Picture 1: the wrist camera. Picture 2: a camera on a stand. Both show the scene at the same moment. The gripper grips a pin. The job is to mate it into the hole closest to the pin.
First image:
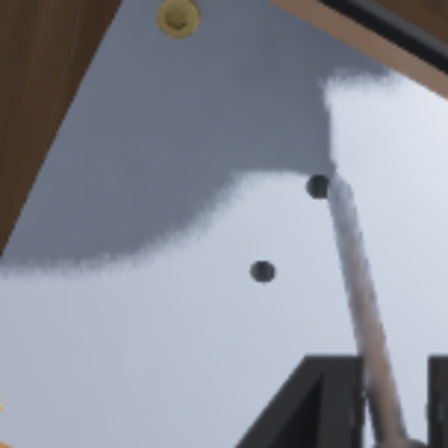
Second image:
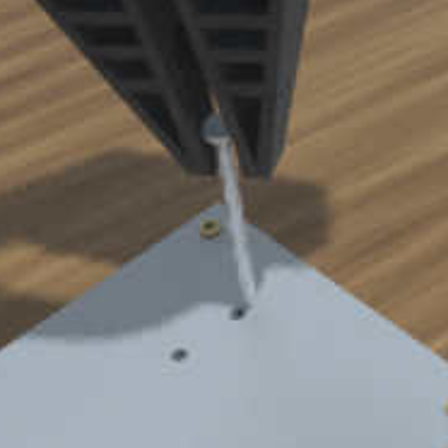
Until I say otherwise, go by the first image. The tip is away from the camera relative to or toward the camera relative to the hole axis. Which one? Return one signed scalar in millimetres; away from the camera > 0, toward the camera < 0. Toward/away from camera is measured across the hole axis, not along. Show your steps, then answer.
The first image: tip at (335, 172), hole at (319, 187)
The second image: tip at (250, 306), hole at (237, 314)
Let g be the gap along the axis, d the offset away from the first image's camera, and s the offset to the right in the first image
s ≈ 1.5 mm
In the first image it looks -1.7 mm out along the axis: 0.5 g + 0.86 d - 0.01 s = -1.7
In the second image it looks 0.6 mm out along the axis: 0.76 g - 0.49 d - 0.41 s = 0.6
Solving: g = 0.2 mm, d = -2.1 mm
=> -2.1

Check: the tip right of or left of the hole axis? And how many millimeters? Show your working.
Tip at (335, 172), hole at (319, 187)
Gap along the axis ≈ 0.2 mm
Pushed straight in, it lands at (335, 171)
Its miss has a component of 14.1 px right
Scale that way ≈ 9.67 px/mm
Offset = 14.1 / 9.67 = 1.5 mm
=> 1.5 mm right

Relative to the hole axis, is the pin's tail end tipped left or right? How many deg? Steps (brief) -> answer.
Tip at (335, 172)
30 mm back along its center line: (376, 369)
If it were straight, that would be at (320, 355)
The difference has a component of 58.1 px right
At about 12.31 px/mm, that's 58.1 / 12.31 = 4.7 mm
Its tail end leans asin(4.7 / 30) = 9° that way, so its tip points left
=> 9° right

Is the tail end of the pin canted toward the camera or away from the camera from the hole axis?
Away
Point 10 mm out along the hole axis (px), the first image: (314, 239)
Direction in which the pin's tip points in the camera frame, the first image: [-0.15, -0.72, 0.68]
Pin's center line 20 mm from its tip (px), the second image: (236, 223)
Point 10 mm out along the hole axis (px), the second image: (223, 269)
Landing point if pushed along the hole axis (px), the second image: (250, 307)
